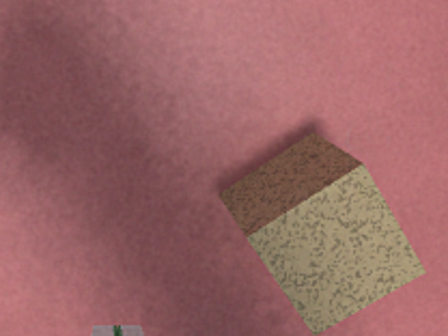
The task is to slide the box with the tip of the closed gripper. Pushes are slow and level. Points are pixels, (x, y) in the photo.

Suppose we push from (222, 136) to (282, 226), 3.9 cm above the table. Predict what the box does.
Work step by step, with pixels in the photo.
In the photo, it goes mostly down.
The center of mass is at (313, 230). Projected to the push's height, it's at (323, 240).
The push's line passes left of the center of mass.
Pushing down, left of the center of mass, turns it counterclockwise.
Answer: It slides, and turns counterclockwise by about 20° (seen from above).
